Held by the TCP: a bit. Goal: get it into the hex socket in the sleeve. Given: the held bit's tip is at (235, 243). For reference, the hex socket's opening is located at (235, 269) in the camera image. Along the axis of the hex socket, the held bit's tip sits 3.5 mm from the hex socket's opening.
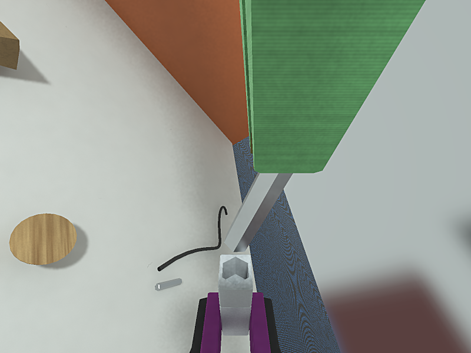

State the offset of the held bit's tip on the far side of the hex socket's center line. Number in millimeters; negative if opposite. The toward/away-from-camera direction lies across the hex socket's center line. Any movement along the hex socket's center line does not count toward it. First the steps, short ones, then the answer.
Tip at (235, 243), hex socket at (235, 269)
Gap along the axis ≈ 3.5 mm
Pushed straight in, it lands at (235, 248)
Its miss has a component of 21.0 px further from the camera
Scale that way ≈ 2.43 px/mm
Offset = 21.0 / 2.43 = 8.6 mm
Answer: +8.6
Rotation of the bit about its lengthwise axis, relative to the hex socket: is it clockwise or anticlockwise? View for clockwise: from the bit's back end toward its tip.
clockwise
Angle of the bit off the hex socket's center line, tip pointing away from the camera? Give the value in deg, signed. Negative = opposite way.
-3
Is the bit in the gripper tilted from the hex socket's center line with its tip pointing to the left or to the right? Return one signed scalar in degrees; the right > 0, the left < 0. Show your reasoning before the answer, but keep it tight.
Tip at (235, 243)
30 mm back along its center line: (270, 180)
If it were straight, that would be at (234, 177)
The difference has a component of 36.1 px to the right
At about 3.3 px/mm, that's 36.1 / 3.3 = 10.9 mm
Its back end leans asin(10.9 / 30) = 21° that way, so its tip points to the left
Answer: -21
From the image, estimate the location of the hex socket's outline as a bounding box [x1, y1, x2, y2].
[222, 257, 248, 284]
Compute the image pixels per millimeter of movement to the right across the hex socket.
2.8
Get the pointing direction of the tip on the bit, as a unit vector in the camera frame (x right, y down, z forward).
[-0.36, 0.81, 0.47]
